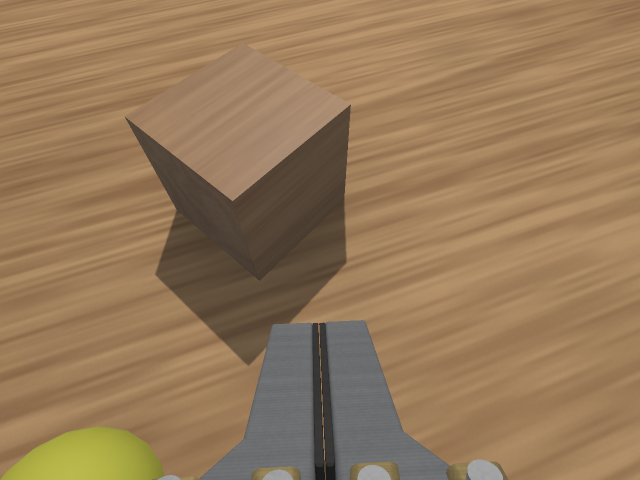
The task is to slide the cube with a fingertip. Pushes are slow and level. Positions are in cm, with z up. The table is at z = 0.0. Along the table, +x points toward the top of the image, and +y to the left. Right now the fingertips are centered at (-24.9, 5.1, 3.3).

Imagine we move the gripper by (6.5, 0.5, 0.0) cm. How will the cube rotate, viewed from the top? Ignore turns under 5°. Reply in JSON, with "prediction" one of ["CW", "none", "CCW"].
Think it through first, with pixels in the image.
The push goes from (320, 357) to (305, 161).
In the image, it goes mostly up.
The center of mass is at (251, 164). Projected to the push's height, it's at (247, 147).
The push's line passes right of the center of mass.
Pushing up, right of the center of mass, turns it counterclockwise.
Answer: {"prediction": "CCW"}
